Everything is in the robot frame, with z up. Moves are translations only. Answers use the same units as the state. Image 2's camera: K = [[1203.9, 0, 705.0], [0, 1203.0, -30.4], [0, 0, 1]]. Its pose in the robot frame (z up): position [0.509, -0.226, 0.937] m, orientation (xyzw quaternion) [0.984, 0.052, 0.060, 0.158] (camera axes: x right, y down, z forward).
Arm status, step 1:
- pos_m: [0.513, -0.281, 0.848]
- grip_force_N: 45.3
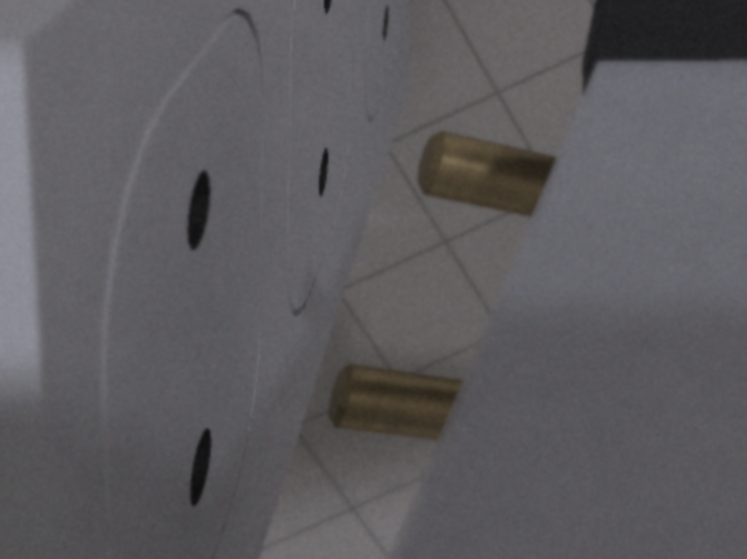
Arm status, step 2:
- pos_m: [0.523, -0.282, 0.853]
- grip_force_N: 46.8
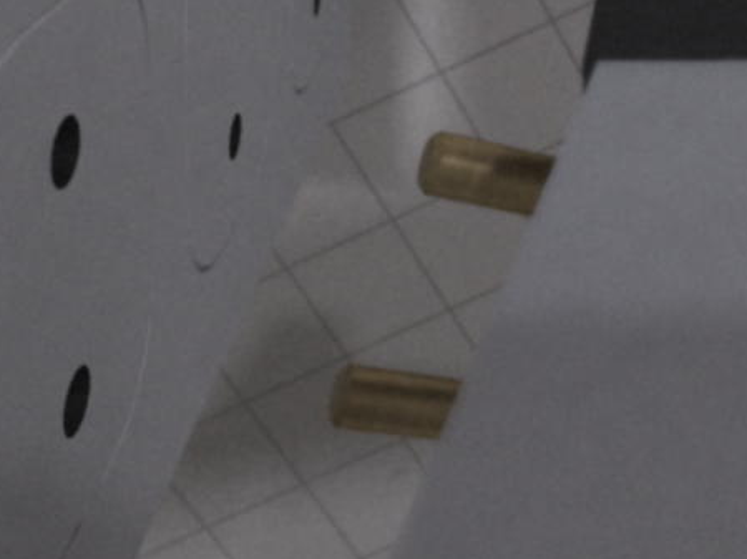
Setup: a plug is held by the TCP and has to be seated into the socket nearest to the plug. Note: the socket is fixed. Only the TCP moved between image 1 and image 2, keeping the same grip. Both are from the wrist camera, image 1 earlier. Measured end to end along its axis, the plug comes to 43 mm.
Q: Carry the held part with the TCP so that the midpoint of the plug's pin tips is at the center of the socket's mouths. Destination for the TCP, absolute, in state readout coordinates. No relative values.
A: [0.503, -0.283, 0.853]
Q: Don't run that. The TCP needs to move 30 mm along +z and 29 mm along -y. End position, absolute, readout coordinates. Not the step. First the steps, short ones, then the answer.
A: Now at [0.523, -0.282, 0.853]
Move by [0.000, -0.029, 0.030]
x: 0.523 + 0.000 = 0.523
y: -0.282 - 0.029 = -0.311
z: 0.853 + 0.030 = 0.883
=> [0.523, -0.311, 0.883]
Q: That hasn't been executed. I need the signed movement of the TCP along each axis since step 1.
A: [0.010, -0.001, 0.005]
